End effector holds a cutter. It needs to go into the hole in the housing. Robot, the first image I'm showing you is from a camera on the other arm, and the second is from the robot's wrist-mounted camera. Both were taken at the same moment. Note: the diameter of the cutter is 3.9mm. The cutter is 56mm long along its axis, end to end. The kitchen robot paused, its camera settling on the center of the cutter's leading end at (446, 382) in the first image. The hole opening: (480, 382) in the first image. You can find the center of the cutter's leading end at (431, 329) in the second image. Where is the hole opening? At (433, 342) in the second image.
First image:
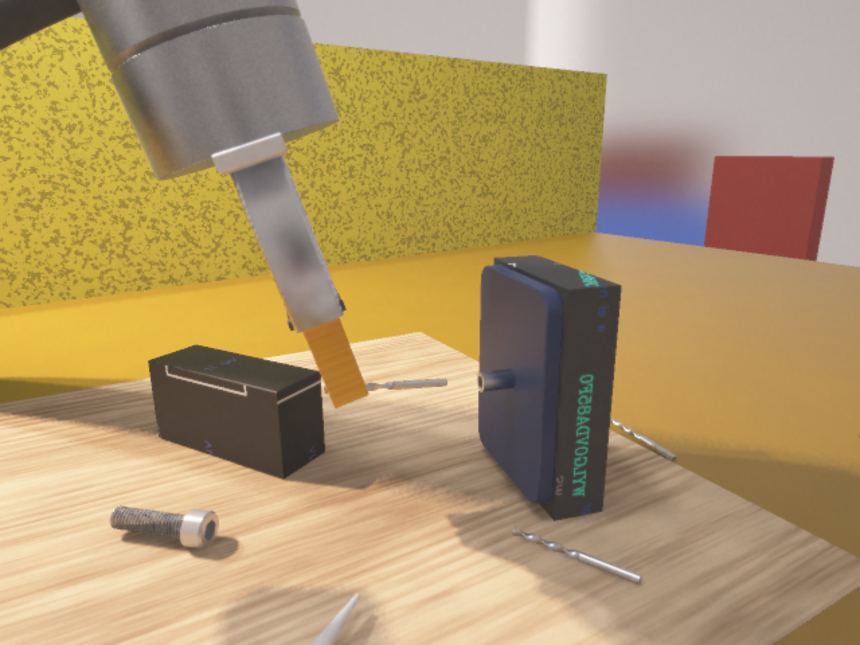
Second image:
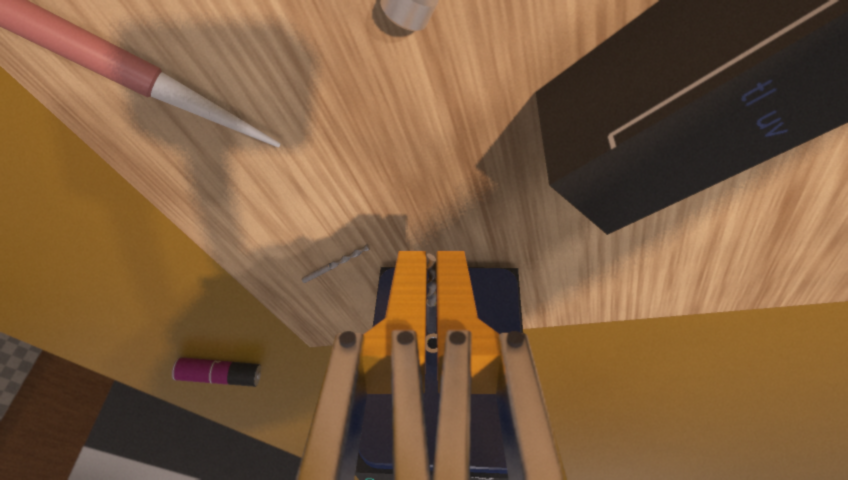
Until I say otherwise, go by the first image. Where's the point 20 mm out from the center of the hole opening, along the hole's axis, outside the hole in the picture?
(439, 387)
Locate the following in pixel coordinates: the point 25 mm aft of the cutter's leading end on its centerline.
(393, 385)
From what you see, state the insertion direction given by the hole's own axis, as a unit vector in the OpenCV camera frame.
[0.96, -0.09, 0.28]
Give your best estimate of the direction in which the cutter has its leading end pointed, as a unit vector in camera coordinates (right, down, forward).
[0.97, -0.04, 0.25]
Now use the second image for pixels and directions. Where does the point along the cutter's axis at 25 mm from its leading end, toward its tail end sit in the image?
(431, 301)
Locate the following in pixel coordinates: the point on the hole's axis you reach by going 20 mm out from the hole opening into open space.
(431, 321)
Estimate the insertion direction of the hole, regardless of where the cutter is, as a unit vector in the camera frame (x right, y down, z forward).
[0.05, 0.61, 0.79]
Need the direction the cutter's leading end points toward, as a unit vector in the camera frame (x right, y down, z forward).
[0.00, 0.58, 0.82]
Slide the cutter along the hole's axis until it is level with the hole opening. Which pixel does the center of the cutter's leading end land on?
(433, 347)
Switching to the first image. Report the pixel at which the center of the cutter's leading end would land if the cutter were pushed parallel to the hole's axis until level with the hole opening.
(480, 378)
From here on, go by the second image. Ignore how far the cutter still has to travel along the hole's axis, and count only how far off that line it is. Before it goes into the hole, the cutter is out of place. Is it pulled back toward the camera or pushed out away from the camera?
Pulled back
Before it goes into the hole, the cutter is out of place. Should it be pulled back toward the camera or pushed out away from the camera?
Pushed out
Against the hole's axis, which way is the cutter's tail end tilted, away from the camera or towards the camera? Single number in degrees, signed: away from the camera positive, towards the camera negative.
-2
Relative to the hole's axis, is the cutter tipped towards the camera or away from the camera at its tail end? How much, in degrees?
2 degrees towards
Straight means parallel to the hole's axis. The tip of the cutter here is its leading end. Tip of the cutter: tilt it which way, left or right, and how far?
3° to the right
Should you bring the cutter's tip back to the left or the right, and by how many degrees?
The right, 3°
